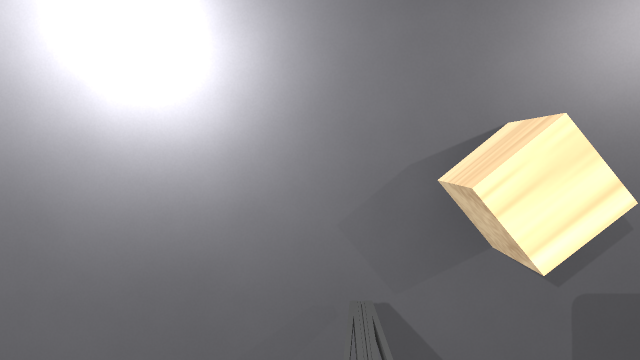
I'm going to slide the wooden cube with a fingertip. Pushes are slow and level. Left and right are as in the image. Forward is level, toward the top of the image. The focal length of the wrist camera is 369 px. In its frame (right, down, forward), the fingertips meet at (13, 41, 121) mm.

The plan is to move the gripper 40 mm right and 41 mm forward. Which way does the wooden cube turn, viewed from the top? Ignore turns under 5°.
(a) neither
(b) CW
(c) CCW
b
